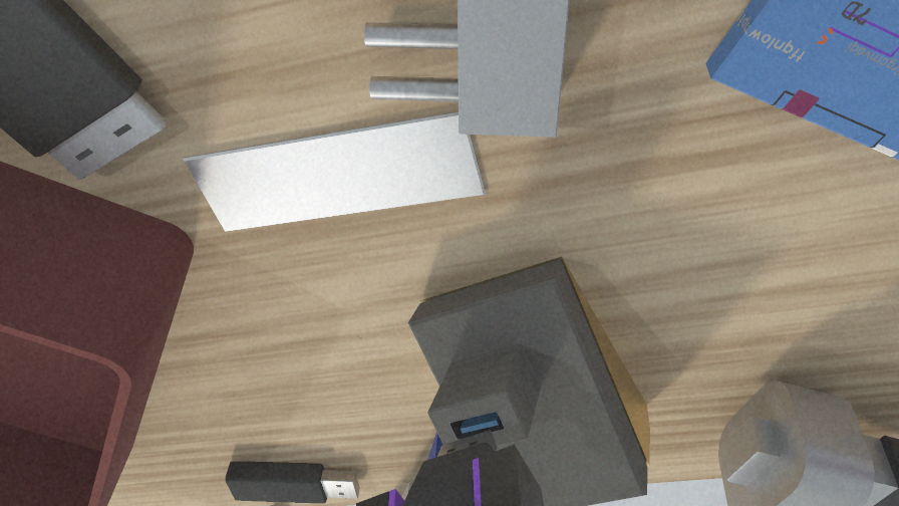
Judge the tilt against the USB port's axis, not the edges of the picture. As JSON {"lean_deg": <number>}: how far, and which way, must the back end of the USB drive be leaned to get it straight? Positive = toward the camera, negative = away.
{"lean_deg": -15}

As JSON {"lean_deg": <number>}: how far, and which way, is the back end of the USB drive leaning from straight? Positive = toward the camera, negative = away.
{"lean_deg": 15}

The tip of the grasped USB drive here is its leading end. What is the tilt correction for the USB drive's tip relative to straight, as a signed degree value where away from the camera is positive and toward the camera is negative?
-15°
